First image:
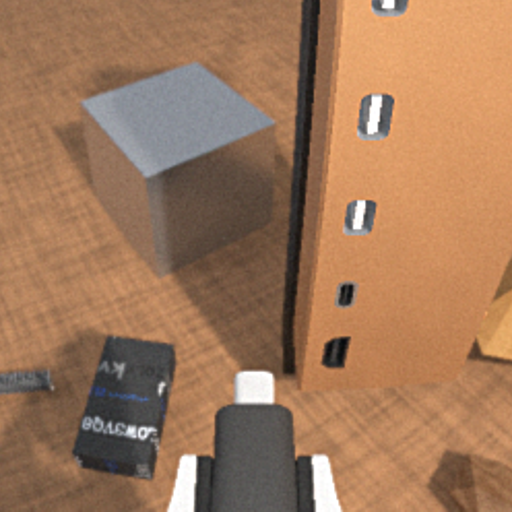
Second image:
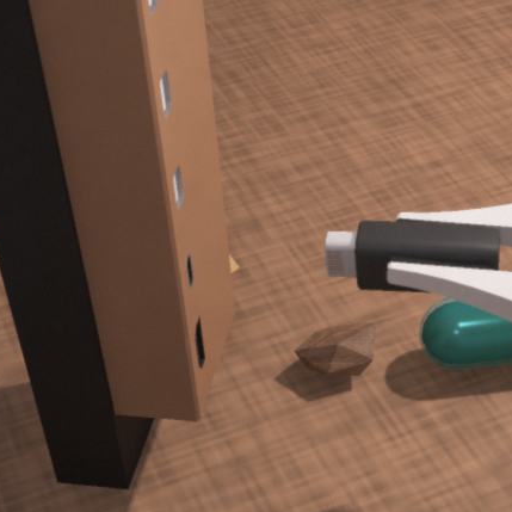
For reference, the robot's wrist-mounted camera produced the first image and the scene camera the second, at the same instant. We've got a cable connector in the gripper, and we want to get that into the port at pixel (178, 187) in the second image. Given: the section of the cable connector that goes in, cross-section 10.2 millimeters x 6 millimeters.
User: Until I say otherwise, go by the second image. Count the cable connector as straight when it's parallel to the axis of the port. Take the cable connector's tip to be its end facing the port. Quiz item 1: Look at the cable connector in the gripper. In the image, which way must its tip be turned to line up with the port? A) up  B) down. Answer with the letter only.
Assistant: A
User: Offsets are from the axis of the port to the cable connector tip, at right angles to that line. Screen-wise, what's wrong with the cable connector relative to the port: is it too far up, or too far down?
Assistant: It's too far down on the screen.
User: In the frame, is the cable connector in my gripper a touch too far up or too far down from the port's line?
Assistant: down
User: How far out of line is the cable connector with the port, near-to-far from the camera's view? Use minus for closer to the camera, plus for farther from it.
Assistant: -18.2 mm
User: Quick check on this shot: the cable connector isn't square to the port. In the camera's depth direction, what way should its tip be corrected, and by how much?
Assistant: Toward the camera, 2°
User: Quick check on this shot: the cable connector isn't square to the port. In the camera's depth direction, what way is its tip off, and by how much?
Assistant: Away from the camera, 2°
